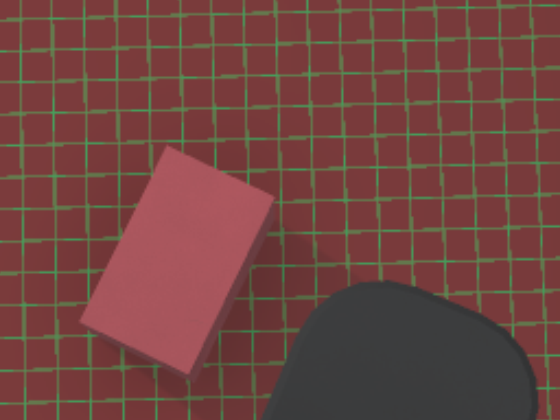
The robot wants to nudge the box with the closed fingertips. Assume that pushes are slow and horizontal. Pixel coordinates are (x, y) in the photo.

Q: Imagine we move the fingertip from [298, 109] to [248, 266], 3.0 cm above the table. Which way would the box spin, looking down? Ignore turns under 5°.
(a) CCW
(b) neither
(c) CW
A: c

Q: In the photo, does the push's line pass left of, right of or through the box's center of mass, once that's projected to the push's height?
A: Right of it

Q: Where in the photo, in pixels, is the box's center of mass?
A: [181, 268]

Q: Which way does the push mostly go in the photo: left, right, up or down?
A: down
